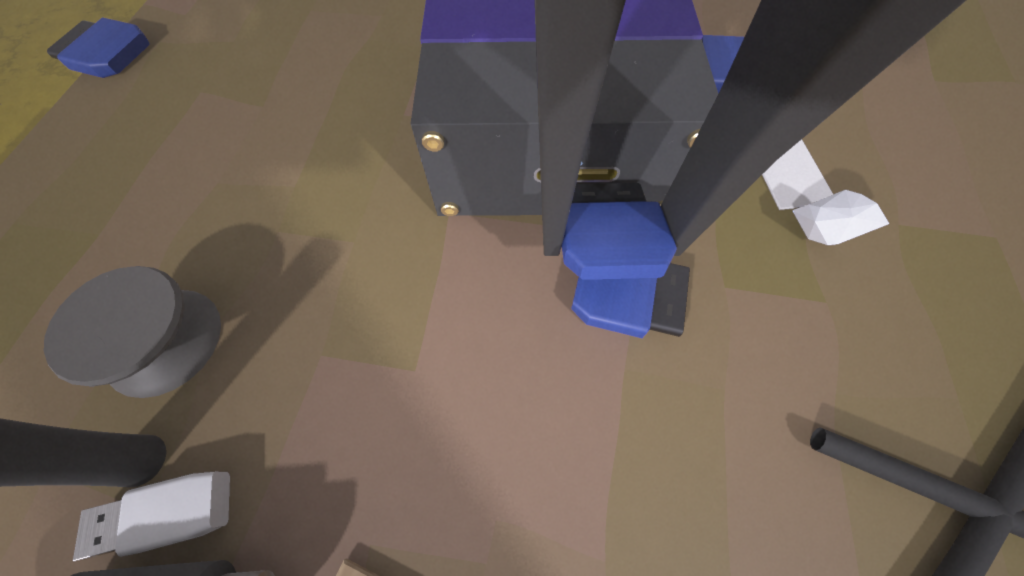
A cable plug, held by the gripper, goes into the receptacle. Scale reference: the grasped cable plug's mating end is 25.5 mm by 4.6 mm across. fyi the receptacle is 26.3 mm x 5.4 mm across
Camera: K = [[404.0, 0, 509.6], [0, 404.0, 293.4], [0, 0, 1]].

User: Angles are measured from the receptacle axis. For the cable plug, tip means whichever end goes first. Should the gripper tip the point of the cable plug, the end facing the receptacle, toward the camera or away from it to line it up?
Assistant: Toward the camera
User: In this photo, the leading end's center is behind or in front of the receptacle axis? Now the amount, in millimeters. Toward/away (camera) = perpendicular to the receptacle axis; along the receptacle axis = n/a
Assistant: Behind, 4 mm
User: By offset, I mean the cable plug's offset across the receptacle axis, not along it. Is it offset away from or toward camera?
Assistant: Away
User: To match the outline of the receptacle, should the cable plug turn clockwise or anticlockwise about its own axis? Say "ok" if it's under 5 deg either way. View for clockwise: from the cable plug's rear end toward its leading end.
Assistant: ok
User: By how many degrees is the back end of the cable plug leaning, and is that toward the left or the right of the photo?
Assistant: 4.6°, toward the right.
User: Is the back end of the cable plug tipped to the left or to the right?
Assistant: right
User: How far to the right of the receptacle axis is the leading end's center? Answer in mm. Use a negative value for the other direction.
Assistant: 8
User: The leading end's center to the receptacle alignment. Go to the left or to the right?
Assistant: Left
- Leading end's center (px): x=602, y=188
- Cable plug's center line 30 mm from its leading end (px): x=619, y=256
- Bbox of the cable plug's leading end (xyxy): [563, 182, 640, 195]
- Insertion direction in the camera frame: [0.00, -0.91, 0.42]
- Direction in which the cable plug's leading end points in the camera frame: [-0.03, -0.80, 0.60]
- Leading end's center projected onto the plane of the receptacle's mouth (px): x=601, y=179
